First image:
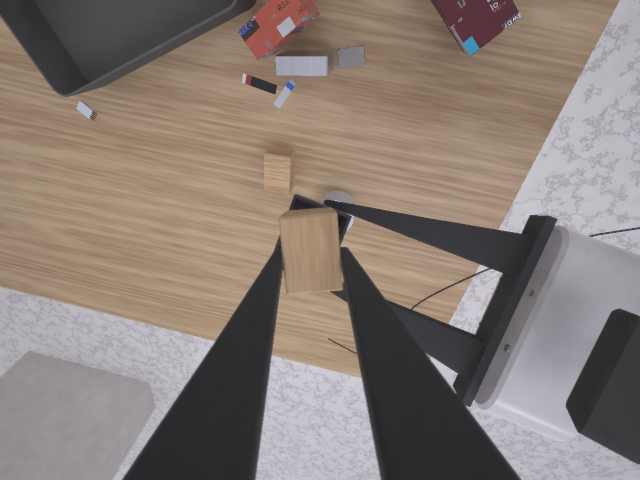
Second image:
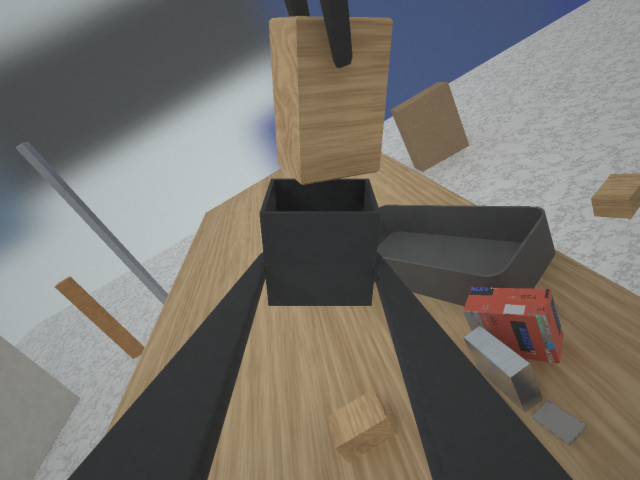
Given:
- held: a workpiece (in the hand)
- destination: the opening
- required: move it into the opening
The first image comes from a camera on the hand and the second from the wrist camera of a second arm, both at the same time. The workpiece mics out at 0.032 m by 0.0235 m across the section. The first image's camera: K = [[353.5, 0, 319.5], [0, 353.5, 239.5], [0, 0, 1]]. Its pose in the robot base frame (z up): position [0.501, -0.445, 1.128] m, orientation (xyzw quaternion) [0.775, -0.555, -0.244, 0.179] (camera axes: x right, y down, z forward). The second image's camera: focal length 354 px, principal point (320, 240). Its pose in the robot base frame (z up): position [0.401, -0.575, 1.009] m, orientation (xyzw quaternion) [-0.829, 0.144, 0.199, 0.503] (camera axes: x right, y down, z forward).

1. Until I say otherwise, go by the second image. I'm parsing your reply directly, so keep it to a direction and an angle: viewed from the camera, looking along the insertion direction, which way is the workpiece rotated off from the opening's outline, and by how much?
counterclockwise 26°
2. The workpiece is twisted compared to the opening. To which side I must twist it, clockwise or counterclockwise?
Clockwise
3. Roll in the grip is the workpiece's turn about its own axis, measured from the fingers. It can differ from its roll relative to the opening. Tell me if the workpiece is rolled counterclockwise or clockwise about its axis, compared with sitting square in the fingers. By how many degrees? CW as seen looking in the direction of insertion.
Counterclockwise, 3°
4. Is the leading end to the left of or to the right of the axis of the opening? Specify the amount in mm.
Right, 2.9 mm
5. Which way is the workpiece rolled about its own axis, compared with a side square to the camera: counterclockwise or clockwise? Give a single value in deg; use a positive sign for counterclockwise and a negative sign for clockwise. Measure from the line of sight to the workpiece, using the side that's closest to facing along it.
27
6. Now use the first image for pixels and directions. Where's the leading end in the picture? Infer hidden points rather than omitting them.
(310, 238)
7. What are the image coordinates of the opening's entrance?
(309, 241)
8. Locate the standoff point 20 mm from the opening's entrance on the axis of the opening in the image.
(309, 246)
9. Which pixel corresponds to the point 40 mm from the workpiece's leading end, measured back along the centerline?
(311, 250)
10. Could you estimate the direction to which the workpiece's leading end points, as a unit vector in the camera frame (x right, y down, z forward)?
[-0.03, -0.14, 0.99]
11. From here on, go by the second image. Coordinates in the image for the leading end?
(327, 169)
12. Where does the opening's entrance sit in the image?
(320, 194)
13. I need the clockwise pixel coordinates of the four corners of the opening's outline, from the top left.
(274, 179), (365, 179), (375, 211), (264, 211)
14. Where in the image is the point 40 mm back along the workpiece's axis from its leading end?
(328, 51)
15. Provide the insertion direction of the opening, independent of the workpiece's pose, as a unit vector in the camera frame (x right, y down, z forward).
[0.00, 0.86, 0.51]
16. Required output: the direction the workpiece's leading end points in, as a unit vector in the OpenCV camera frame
[0.00, 0.86, 0.51]
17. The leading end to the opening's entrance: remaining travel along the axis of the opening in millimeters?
10.2 mm
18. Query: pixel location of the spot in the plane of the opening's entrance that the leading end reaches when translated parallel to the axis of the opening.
(327, 193)
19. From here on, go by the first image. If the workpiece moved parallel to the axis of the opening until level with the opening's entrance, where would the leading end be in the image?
(310, 236)
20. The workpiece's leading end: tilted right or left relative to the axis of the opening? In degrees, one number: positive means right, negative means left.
0
